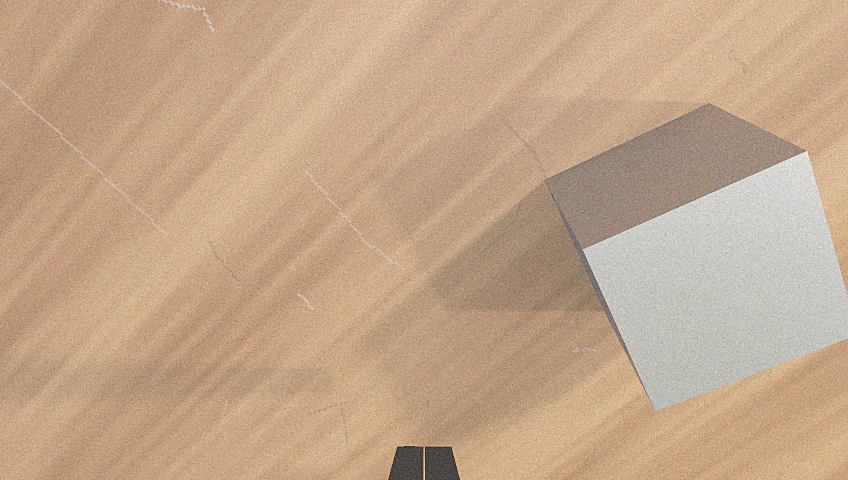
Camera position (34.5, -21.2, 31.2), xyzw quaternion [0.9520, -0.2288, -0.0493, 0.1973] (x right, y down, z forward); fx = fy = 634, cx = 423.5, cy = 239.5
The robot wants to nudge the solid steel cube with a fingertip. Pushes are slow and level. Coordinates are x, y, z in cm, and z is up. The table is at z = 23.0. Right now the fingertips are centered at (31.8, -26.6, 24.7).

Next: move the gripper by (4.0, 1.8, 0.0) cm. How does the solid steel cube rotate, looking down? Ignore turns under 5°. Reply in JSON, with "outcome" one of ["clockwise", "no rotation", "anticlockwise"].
{"outcome": "clockwise"}
